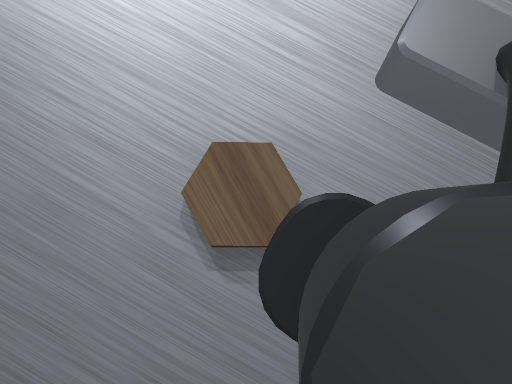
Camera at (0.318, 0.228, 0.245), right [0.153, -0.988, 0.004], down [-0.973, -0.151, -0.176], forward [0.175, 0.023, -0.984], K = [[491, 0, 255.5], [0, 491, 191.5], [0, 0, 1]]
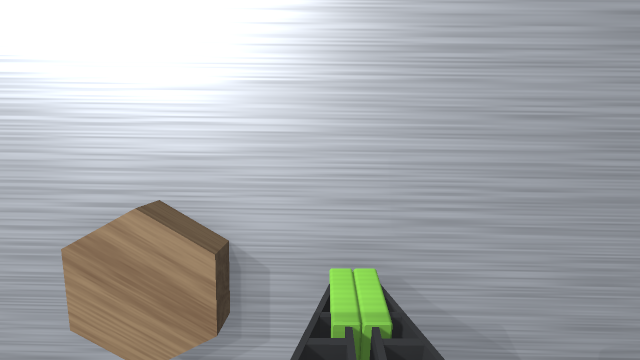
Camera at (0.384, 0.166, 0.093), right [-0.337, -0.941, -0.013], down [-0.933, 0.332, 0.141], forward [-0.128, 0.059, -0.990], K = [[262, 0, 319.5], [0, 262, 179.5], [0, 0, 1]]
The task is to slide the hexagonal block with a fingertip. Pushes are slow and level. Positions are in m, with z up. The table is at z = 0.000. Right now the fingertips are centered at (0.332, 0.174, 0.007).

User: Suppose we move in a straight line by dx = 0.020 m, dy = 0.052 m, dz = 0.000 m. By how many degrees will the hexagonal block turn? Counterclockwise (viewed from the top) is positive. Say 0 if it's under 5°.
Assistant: 0

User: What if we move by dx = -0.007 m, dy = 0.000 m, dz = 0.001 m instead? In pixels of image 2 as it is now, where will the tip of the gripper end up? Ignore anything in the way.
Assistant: (358, 309)

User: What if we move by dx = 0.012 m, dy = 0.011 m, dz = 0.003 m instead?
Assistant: (309, 273)
